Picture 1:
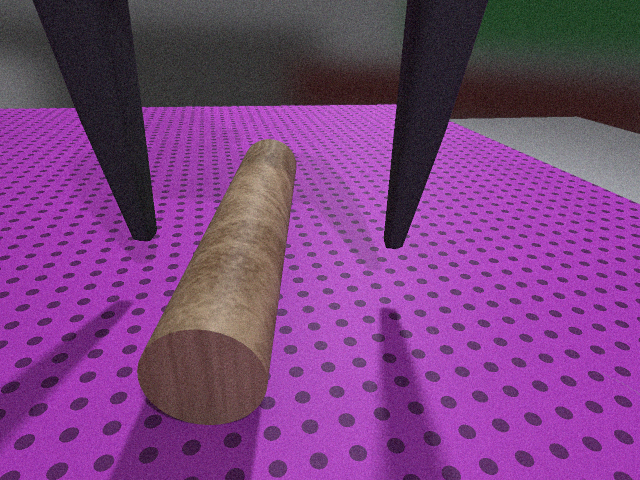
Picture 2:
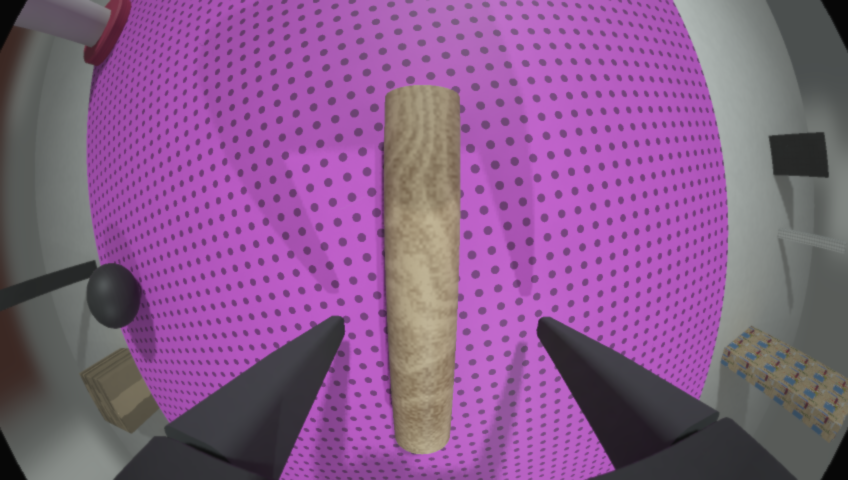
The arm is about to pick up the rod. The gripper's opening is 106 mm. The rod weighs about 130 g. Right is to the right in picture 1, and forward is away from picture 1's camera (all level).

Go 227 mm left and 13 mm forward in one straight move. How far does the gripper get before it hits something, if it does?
About 46 mm
